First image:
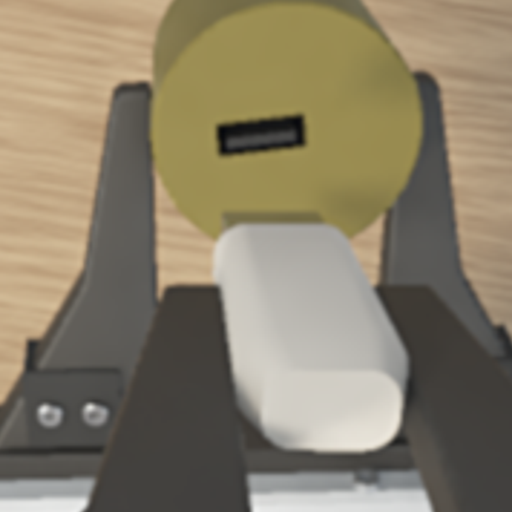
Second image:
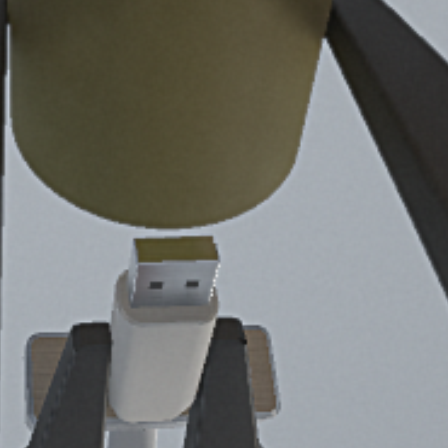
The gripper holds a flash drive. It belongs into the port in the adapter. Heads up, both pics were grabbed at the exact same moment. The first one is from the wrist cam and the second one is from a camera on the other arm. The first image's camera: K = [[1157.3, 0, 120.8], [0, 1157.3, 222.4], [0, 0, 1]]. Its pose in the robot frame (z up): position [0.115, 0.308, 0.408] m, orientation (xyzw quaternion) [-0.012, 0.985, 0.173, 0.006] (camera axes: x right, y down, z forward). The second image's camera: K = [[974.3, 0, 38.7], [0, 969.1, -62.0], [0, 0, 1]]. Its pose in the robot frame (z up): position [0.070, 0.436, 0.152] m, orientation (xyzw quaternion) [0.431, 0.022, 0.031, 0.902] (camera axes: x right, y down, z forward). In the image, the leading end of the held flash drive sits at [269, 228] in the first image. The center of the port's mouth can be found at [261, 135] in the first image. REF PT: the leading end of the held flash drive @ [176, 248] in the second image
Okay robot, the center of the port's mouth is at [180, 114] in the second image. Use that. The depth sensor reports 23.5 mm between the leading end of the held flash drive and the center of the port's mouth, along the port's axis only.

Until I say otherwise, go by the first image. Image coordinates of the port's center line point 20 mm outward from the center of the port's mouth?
[274, 188]
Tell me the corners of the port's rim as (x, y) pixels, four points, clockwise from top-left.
[214, 123], [304, 113], [307, 147], [218, 157]
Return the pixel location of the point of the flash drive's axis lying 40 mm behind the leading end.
[319, 376]
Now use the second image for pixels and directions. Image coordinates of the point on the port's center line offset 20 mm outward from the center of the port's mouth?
[168, 212]
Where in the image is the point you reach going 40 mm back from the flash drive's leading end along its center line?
[149, 381]
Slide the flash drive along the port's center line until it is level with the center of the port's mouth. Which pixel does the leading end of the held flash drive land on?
[190, 135]
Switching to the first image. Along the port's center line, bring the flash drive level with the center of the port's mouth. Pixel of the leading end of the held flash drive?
[254, 161]
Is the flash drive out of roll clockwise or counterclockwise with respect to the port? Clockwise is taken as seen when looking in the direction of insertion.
clockwise
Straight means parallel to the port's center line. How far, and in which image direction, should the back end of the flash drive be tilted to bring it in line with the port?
2° to the left
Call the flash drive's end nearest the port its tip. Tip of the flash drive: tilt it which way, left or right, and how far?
2° to the right
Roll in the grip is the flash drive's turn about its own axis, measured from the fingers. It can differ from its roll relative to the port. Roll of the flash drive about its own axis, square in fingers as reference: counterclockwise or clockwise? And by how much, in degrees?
0 degrees
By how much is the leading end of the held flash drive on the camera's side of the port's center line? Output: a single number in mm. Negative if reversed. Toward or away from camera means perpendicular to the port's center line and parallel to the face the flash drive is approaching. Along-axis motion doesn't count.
-3.5
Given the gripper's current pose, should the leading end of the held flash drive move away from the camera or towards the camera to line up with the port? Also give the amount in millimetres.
towards, 3.5 mm
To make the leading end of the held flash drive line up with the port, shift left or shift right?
right
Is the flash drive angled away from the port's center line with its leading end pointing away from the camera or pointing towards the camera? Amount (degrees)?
away, 4 degrees
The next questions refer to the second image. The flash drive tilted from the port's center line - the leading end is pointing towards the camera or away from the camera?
towards
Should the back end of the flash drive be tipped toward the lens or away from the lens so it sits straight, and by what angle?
Toward the lens, 4°
